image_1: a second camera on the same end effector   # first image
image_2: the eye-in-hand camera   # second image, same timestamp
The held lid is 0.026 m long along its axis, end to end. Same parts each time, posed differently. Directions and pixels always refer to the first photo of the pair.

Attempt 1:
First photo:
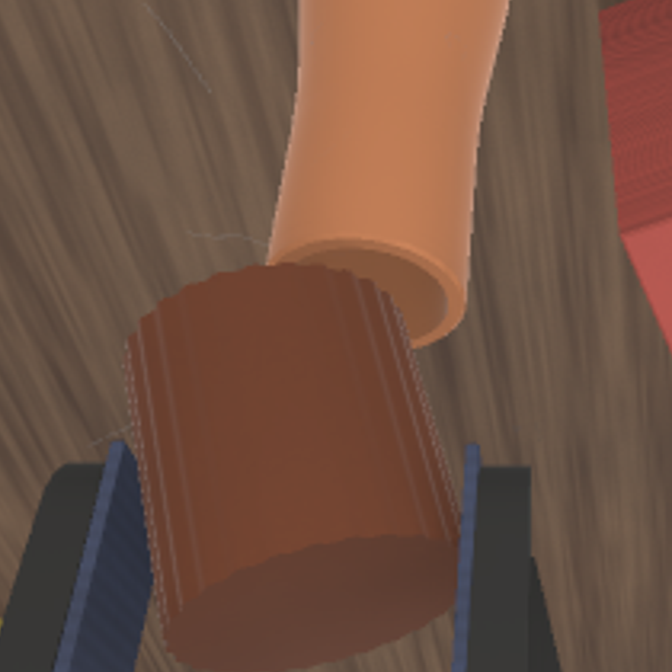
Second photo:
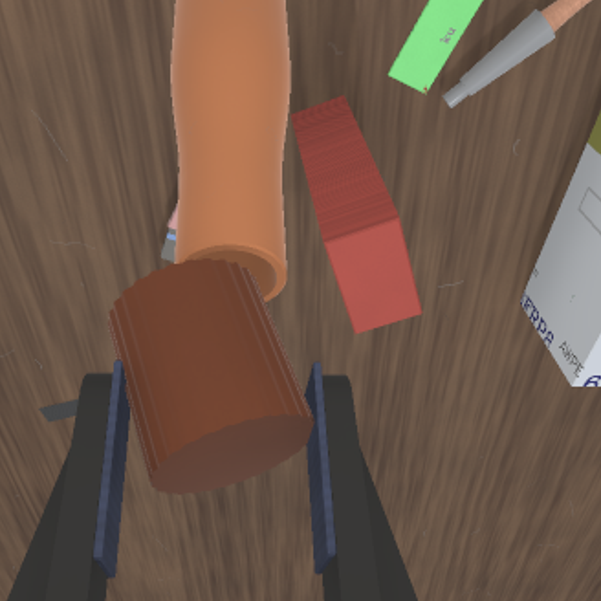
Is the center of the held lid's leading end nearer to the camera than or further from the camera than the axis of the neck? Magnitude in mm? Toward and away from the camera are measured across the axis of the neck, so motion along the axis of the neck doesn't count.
0.7 mm nearer

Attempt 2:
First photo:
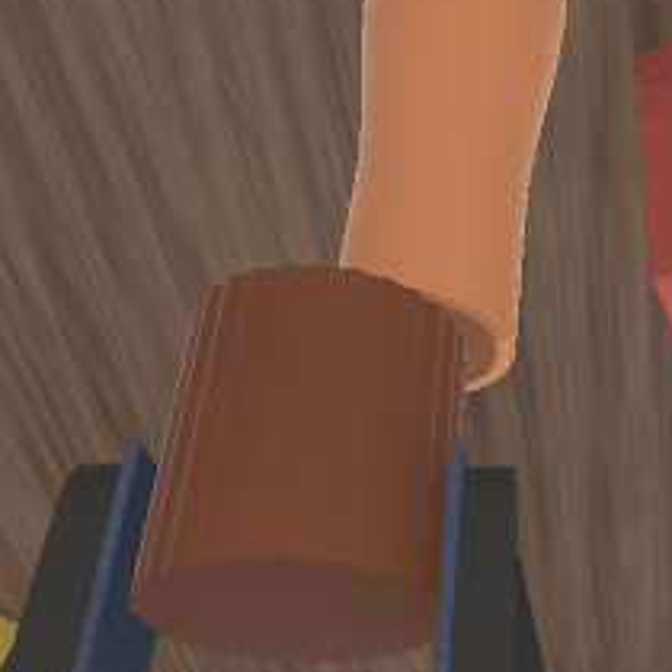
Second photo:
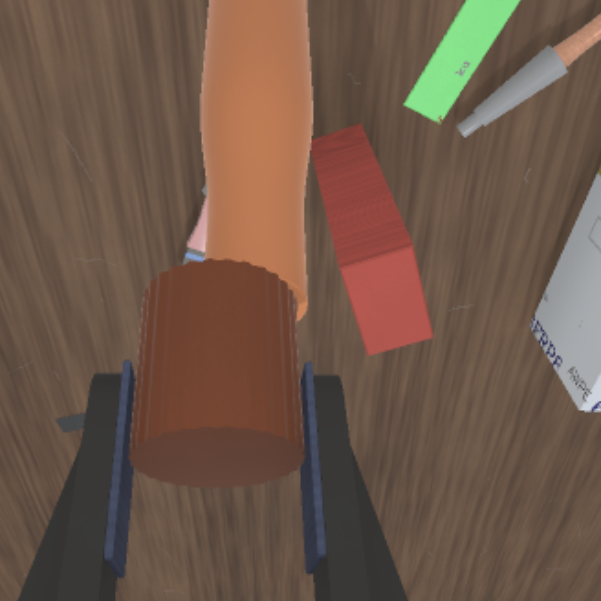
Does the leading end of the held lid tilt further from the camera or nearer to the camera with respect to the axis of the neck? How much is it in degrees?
1° nearer
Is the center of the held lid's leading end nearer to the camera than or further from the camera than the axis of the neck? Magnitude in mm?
8.8 mm nearer
